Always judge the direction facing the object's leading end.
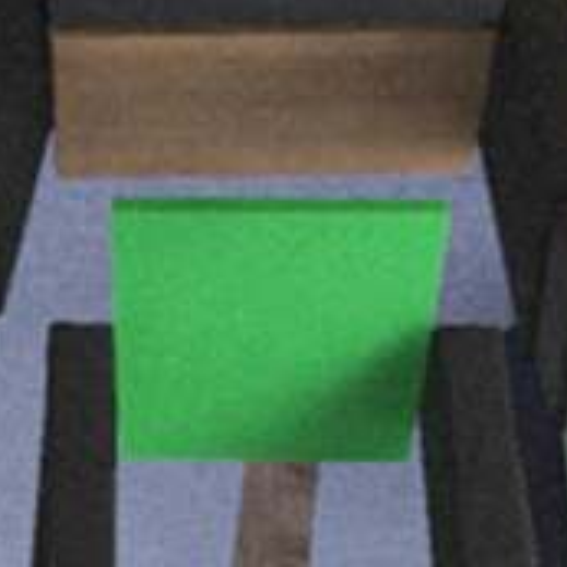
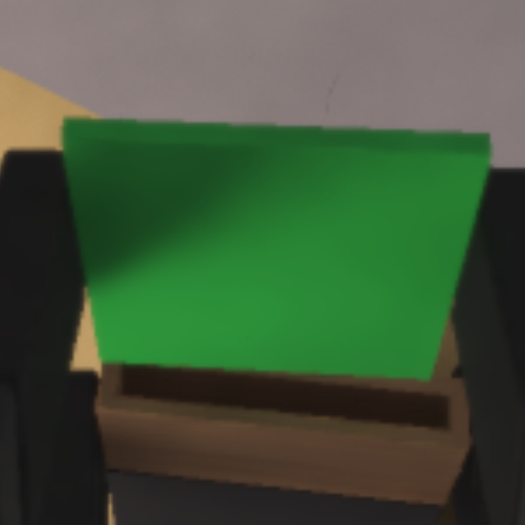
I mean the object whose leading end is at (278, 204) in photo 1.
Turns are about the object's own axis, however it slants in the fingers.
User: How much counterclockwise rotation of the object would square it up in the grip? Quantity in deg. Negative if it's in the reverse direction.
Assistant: 0

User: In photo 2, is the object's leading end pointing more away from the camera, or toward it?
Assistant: away
